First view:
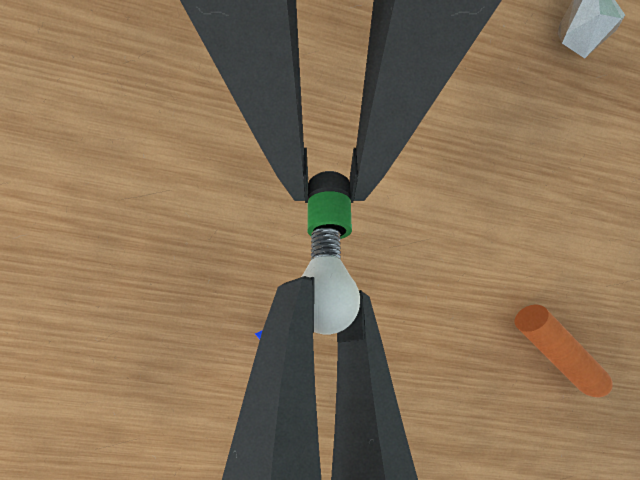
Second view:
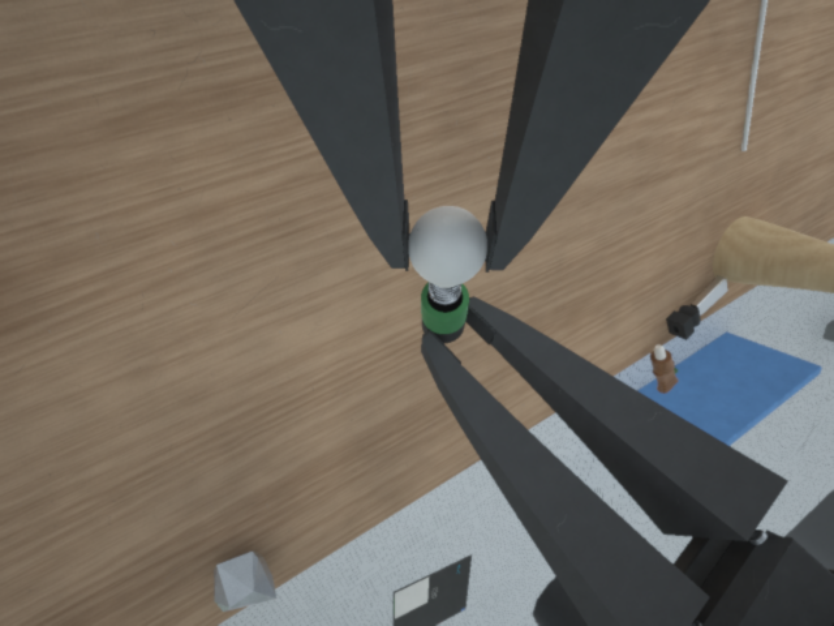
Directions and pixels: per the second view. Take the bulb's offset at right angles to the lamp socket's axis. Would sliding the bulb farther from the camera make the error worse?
Yes
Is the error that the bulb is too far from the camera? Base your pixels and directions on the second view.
Yes
